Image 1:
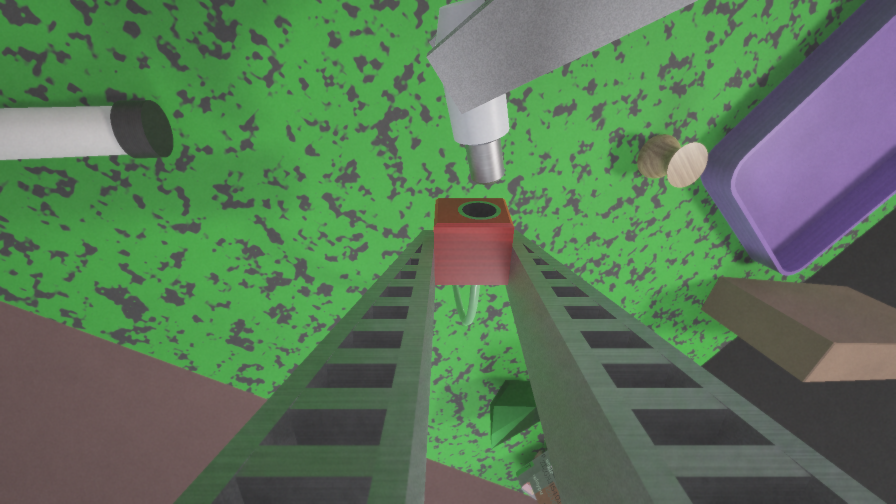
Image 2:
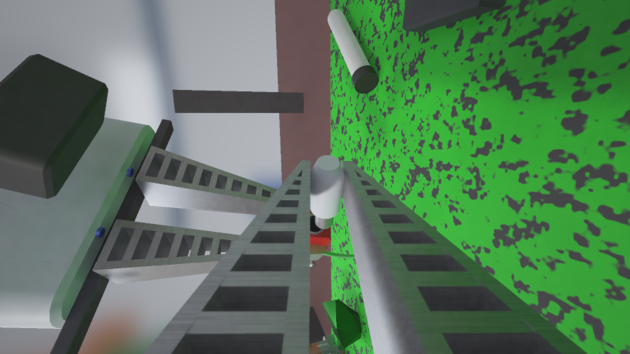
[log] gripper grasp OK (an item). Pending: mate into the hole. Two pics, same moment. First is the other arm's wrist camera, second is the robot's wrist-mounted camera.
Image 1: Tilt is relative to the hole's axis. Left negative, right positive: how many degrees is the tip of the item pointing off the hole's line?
11°
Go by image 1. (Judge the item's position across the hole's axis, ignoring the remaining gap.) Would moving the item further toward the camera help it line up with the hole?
Yes
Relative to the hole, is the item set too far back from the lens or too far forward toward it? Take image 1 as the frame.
Too far back from the lens, 4.6 mm.
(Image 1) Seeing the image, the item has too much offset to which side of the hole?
The right
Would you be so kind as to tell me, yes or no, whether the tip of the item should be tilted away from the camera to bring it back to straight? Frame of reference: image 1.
No
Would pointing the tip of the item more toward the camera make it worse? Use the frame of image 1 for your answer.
No
